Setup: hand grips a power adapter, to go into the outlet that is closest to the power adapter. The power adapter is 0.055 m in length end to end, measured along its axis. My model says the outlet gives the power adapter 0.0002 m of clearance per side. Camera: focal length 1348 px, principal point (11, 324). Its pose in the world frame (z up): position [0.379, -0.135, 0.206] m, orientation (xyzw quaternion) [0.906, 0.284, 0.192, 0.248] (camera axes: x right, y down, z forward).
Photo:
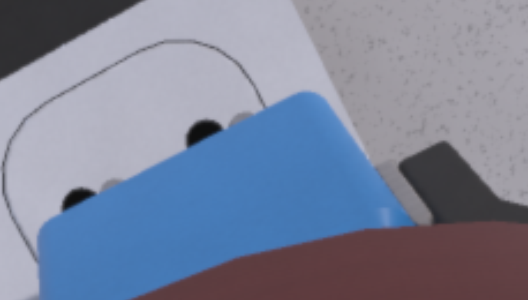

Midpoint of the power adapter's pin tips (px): (179, 159)
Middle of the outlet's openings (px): (143, 174)
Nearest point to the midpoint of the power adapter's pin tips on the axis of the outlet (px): (145, 176)
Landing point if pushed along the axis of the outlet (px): (176, 158)
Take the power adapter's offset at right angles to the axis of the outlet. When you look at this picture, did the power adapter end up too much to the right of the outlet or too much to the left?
right
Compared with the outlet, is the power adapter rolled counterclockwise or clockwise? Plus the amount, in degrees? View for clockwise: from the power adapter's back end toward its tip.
0°
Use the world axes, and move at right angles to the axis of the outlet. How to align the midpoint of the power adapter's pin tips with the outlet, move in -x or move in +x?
-x
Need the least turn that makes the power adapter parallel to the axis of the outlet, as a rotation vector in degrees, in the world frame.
[-11, -10, -3]
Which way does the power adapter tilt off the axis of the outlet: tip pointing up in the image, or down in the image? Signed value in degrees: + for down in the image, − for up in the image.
-15
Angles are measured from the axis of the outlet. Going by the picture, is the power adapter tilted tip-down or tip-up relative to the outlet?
tip-up
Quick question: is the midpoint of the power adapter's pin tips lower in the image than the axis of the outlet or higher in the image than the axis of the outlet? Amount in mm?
2.2 mm higher
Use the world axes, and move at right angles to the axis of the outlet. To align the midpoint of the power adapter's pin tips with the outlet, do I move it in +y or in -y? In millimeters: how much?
4.4 mm -y
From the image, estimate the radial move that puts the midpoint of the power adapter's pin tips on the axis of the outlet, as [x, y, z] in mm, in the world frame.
[-2.2, -4.4, -0.1]
